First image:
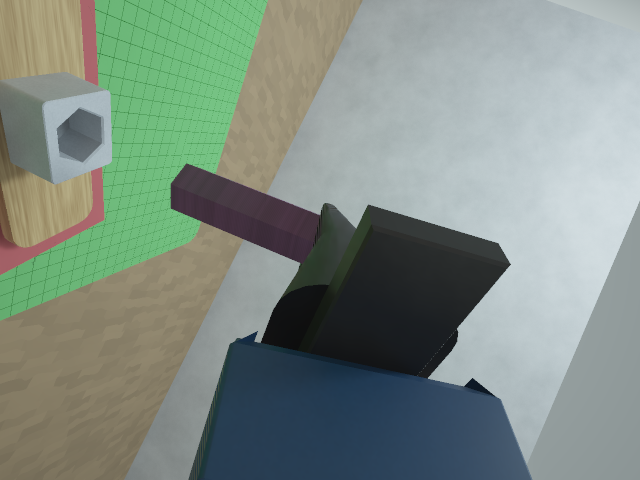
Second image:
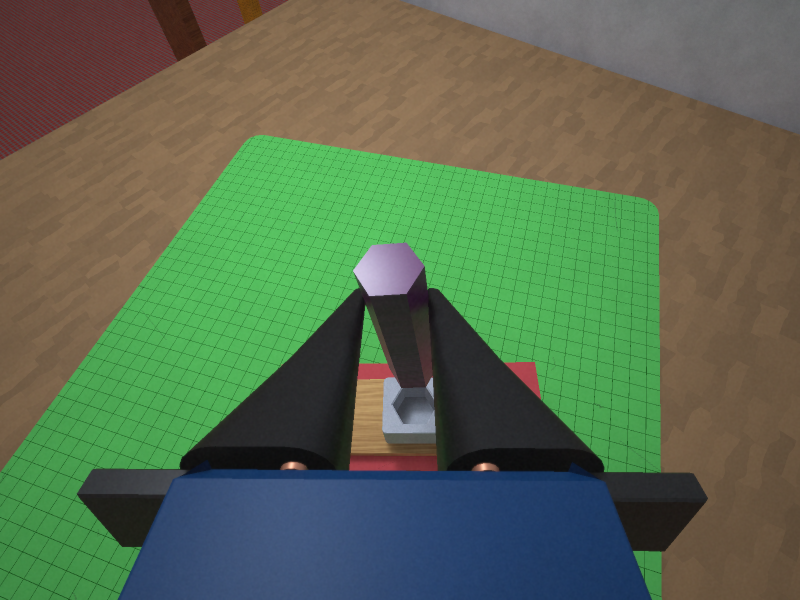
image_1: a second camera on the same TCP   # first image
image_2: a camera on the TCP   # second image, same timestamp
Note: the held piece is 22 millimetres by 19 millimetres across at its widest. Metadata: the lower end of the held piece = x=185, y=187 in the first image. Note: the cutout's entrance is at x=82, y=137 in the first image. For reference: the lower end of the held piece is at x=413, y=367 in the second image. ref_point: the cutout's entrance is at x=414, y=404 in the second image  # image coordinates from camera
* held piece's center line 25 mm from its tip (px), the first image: x=239, y=209
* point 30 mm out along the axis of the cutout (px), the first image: x=140, y=165
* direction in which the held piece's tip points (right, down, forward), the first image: [-0.91, -0.37, 0.18]
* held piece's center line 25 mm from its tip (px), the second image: x=407, y=344
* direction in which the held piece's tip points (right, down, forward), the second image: [0.12, 0.52, 0.85]
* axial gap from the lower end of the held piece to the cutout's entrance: 52.2 mm
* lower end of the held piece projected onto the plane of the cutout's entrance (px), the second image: x=415, y=404
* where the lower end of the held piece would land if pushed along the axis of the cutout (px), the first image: x=82, y=138

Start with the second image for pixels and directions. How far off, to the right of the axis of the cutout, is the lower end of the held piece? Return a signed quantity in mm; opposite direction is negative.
0.4

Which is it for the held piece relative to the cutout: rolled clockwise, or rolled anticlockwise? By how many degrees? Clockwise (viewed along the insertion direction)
0°

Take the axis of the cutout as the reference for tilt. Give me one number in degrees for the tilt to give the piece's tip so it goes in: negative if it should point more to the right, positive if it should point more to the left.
+4°

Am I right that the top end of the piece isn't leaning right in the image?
Yes
